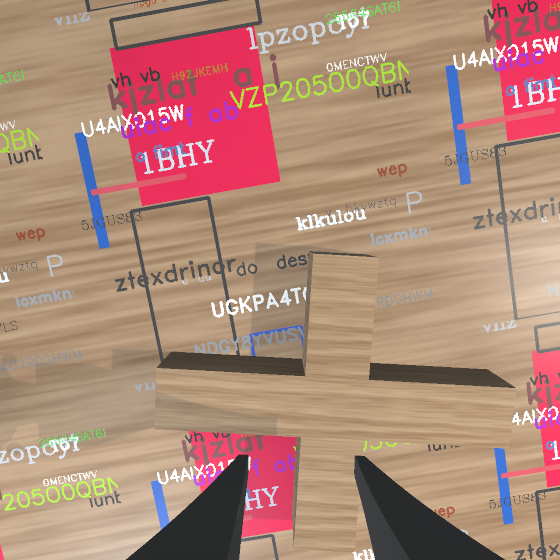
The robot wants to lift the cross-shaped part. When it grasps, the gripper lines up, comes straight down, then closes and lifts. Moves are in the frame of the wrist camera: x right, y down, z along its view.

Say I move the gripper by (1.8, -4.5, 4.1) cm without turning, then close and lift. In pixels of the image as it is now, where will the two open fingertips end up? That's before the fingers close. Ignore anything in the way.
(290, 336) and (376, 337)

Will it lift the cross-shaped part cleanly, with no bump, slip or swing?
Yes
